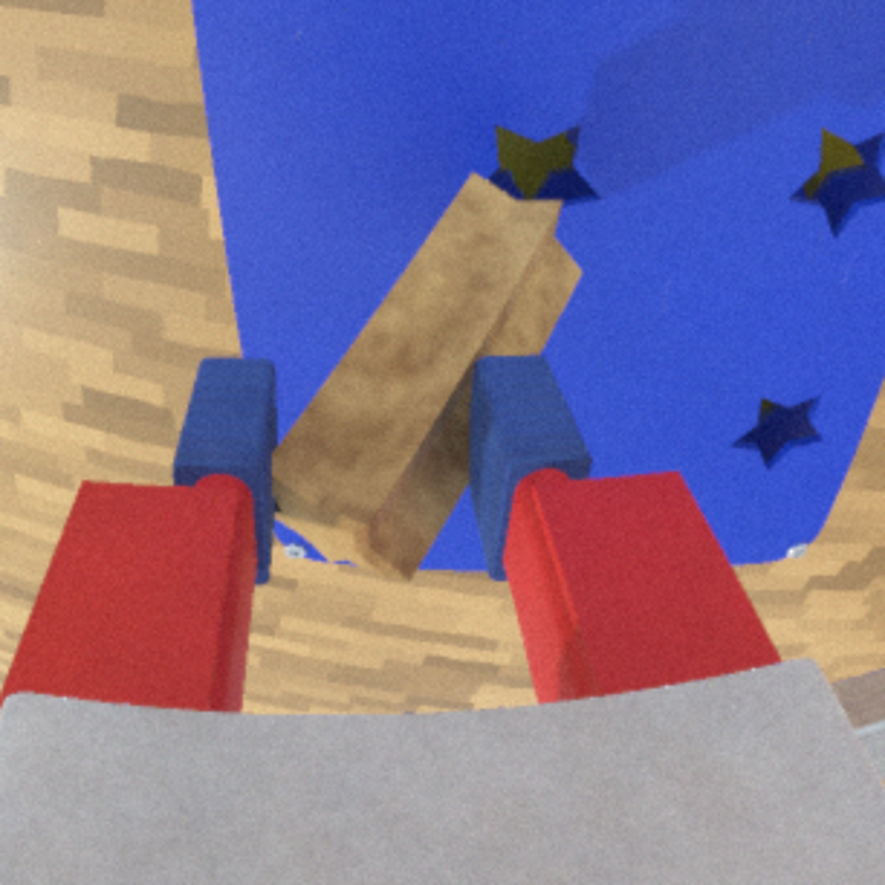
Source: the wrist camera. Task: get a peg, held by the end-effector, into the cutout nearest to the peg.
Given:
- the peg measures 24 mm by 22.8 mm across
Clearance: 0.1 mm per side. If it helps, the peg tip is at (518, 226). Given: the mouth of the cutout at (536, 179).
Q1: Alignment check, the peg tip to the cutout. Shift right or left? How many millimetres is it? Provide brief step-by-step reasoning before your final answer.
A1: Tip at (518, 226), cutout at (536, 179)
Gap along the axis ≈ 15.1 mm
Pushed straight in, it lands at (514, 185)
Its miss has a component of 22.7 px left
Scale that way ≈ 5.63 px/mm
Offset = 22.7 / 5.63 = 4.0 mm
=> right, 4.0 mm
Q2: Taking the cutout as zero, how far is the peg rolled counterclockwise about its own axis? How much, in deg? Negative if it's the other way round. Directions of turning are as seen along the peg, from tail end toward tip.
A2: -4
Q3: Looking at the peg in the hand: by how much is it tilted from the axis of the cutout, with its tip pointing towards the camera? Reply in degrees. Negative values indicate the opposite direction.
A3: 15
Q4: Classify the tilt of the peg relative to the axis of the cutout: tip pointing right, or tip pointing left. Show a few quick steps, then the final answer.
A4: Tip at (518, 226)
50 mm back along its center line: (355, 484)
If it were straight, that would be at (533, 446)
The difference has a component of 194.4 px left
At about 8.41 px/mm, that's 194.4 / 8.41 = 23.1 mm
Its tail end leans asin(23.1 / 50) = 28° that way, so its tip points right
=> right
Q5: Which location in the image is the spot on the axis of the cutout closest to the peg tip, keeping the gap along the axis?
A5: (542, 219)
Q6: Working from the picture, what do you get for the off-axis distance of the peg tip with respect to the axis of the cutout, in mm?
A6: 4.1 mm
